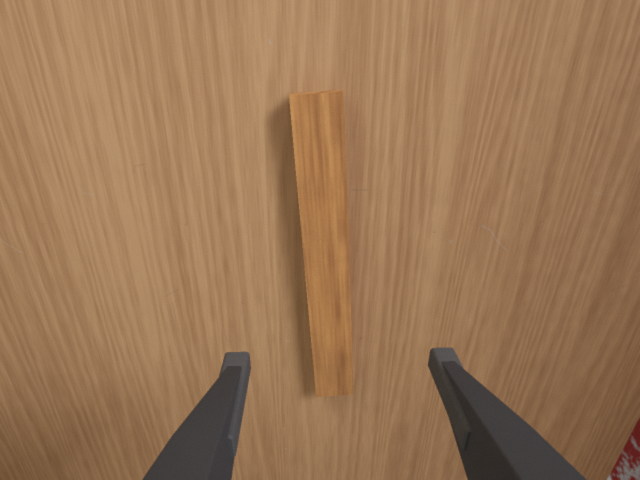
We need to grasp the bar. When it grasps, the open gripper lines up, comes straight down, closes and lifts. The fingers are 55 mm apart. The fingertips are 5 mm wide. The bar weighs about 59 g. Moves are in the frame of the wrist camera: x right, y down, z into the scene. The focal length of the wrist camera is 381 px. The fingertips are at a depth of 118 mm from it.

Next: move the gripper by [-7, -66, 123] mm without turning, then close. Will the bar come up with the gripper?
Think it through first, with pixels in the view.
Open fingertips: [274, 193] and [361, 192]
Their height above the table: 3 mm
Way in: clear.
The fingers overlap it by 12 mm from their tips.
Width at the pads: 29 mm
Once gripped, the pads press on it about 5° from head-on.
Weight: about 59 g
Center of mass: [326, 267], 52 mm horizontally from the middle of where it's gripped
The pads can hold that.
Answer: Yes

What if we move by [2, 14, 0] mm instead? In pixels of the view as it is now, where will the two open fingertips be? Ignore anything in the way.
[258, 407] and [436, 402]

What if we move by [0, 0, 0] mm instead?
[251, 360] and [429, 356]

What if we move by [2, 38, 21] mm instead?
[267, 447] and [418, 442]
